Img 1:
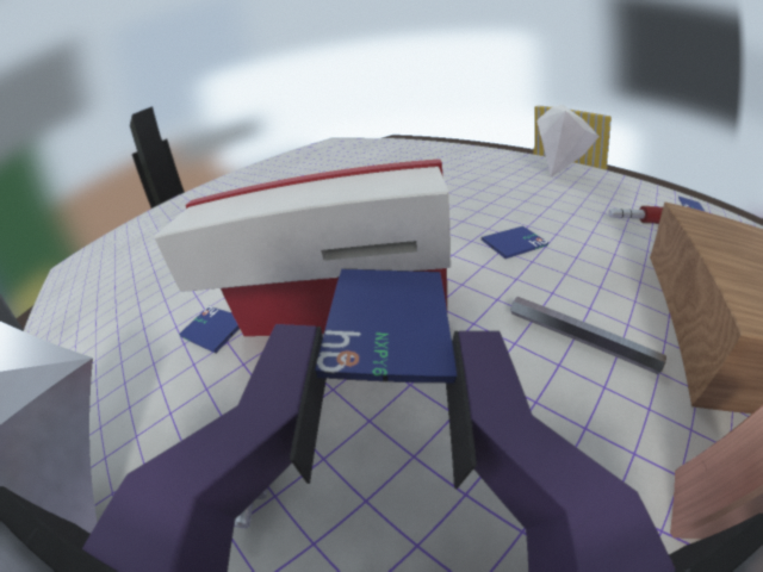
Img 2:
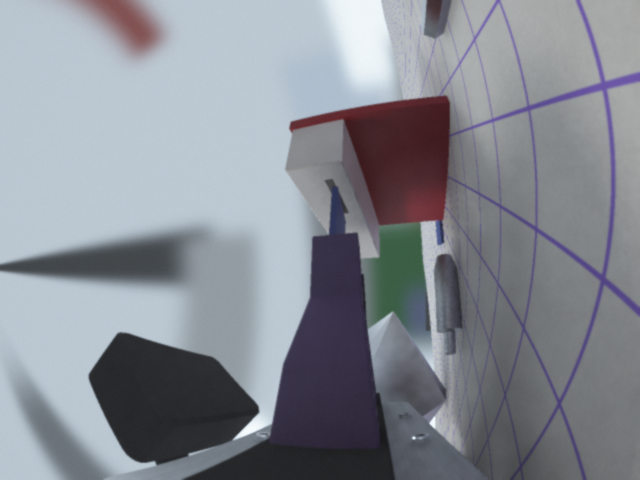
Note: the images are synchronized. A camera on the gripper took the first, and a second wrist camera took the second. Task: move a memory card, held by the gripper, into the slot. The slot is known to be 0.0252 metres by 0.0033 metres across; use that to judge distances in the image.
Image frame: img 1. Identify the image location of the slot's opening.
(368,250)
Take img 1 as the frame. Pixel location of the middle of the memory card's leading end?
(390,273)
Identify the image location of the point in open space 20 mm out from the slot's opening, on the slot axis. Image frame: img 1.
(361,298)
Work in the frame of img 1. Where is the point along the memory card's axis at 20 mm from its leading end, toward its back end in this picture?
(388,330)
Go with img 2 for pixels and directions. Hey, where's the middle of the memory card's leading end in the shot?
(339,205)
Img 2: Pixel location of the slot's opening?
(337,197)
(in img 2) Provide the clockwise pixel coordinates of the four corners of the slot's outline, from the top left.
(324,180), (332,178), (349,213), (342,213)
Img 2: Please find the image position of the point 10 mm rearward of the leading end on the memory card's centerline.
(338,228)
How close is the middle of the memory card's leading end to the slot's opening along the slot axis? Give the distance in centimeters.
0.75 cm
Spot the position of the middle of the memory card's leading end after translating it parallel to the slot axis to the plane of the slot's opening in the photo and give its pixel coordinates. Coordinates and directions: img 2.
(340,189)
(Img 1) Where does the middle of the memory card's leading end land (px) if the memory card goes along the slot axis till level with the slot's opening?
(391,257)
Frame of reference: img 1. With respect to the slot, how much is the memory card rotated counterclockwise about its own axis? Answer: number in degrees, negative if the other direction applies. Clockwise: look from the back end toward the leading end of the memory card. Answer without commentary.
-8
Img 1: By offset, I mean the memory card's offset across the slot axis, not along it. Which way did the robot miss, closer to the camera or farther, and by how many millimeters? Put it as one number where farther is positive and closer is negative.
+1.3 mm
